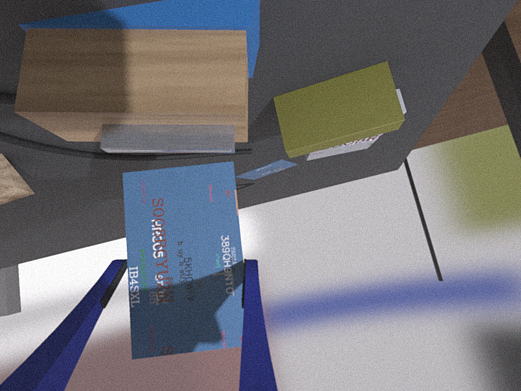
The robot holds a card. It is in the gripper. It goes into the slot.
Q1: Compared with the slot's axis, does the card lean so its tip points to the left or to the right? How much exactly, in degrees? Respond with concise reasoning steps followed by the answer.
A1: Tip at [178, 166]
50 mm back along its center line: [186, 270]
If it were straight, that would be at [173, 272]
The difference has a component of 13.2 px to the right
At about 2.23 px/mm, that's 13.2 / 2.23 = 5.9 mm
Its back end leans asin(5.9 / 50) = 7° that way, so its tip points to the left
=> 7 degrees left
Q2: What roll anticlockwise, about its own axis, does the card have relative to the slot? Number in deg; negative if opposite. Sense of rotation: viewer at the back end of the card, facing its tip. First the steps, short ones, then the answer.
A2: Across its tip, its midline runs from [125, 172] to [230, 161]
Matched to the slot, that would run from [125, 172] to [230, 161]
So it's rolled about 0°
=> 0
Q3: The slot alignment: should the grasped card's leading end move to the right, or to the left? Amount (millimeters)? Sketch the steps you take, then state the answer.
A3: Tip at [178, 166], slot at [169, 150]
Gap along the axis ≈ 4.8 mm
Pushed straight in, it lands at [178, 157]
Its miss has a component of 10.2 px to the right
Scale that way ≈ 2.21 px/mm
Offset = 10.2 / 2.21 = 4.6 mm
=> 4.6 mm left
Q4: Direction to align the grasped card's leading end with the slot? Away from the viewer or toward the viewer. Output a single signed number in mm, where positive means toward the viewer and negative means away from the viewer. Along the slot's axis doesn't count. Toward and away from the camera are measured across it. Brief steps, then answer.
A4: Tip at [178, 166], slot at [169, 150]
Gap along the axis ≈ 4.8 mm
Pushed straight in, it lands at [178, 157]
Its miss has a component of 6.1 px away from the viewer
Scale that way ≈ 0.63 px/mm
Offset = 6.1 / 0.63 = 9.7 mm
=> 9.7
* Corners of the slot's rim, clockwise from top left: [107, 149], [229, 150], [229, 151], [109, 151]
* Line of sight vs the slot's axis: 72 degrees
